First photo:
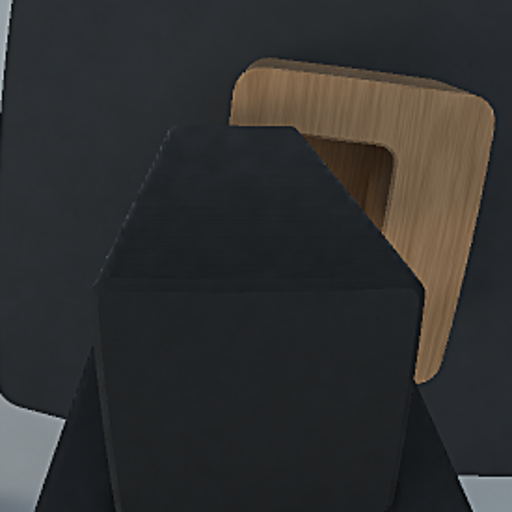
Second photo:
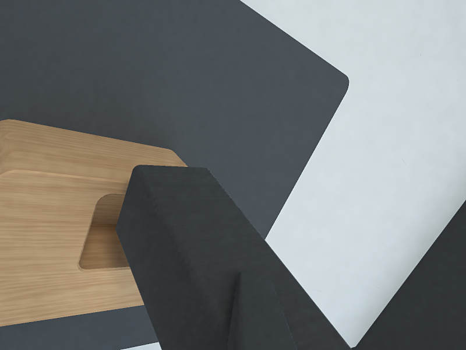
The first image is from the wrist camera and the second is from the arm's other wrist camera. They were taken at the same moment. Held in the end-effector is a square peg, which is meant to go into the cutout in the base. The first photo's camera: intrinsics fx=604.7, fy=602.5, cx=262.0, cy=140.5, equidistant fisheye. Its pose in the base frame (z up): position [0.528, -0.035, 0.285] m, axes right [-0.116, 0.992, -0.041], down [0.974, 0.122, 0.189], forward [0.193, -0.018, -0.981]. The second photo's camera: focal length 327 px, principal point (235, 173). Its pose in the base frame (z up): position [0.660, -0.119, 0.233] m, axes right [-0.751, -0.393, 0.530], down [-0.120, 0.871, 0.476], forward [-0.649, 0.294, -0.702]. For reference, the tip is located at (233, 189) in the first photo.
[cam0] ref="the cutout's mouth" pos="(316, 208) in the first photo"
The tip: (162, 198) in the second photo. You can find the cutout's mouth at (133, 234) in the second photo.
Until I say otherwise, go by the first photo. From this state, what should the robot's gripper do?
Swing the square peg's tail end 6° left, pivoting on its tip. Twist it 6° clockwise, as seen from its tail end. Move the square peg 0.027 m right and 0.006 m to the far side. Then slide it straight in.
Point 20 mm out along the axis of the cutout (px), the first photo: (319, 228)
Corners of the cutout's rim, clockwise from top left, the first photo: (254, 130), (397, 148), (373, 279), (238, 264)
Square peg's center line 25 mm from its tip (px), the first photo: (235, 212)
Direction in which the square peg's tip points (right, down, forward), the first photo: [-0.07, -0.18, 0.98]
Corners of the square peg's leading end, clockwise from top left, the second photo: (135, 165), (206, 168), (184, 224), (116, 229)
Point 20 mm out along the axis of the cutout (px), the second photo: (146, 259)
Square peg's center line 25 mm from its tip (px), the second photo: (182, 232)
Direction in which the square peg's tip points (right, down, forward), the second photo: [-0.50, -0.57, 0.65]
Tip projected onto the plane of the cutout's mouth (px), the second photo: (158, 191)
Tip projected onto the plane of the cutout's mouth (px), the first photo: (234, 183)
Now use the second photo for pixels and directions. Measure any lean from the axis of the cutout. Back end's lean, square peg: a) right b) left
b
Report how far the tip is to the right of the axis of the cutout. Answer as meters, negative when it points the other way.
+0.022
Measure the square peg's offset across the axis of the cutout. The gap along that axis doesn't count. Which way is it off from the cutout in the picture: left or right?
Right
